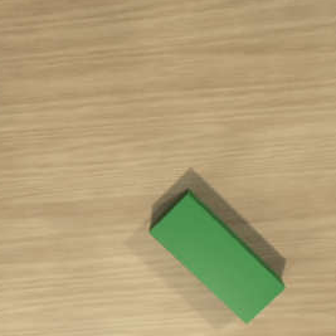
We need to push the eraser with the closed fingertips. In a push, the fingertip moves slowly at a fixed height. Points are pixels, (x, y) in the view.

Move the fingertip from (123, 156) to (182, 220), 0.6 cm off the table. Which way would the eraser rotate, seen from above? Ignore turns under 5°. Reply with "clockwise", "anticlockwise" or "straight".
straight
